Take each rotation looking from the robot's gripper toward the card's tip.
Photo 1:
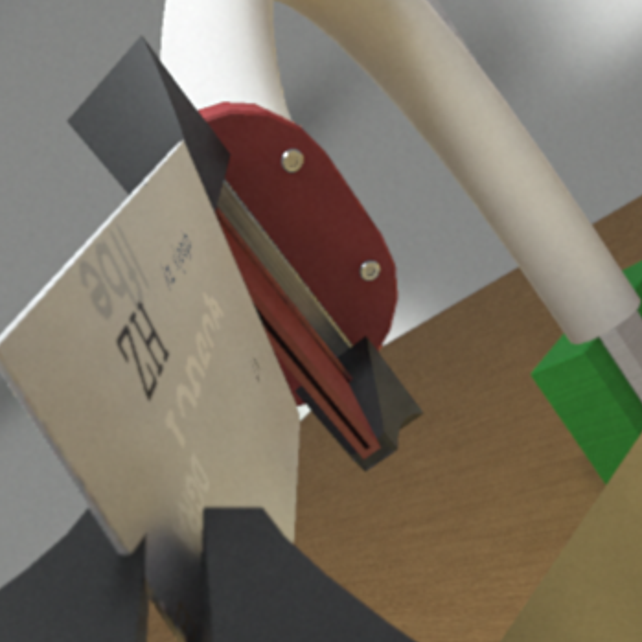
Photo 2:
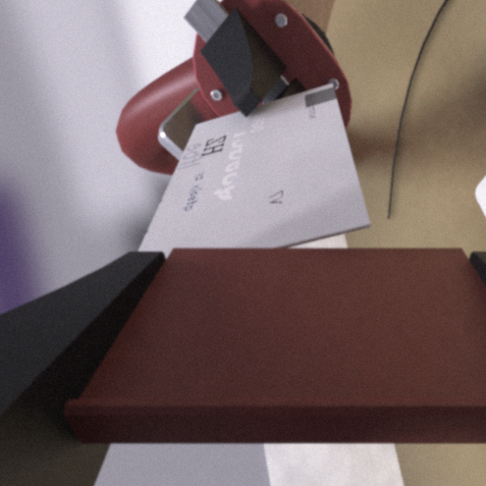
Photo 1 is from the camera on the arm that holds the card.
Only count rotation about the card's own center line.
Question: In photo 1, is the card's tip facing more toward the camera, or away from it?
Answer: Away

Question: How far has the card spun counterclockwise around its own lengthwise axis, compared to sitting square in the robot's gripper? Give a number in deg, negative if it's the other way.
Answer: 28
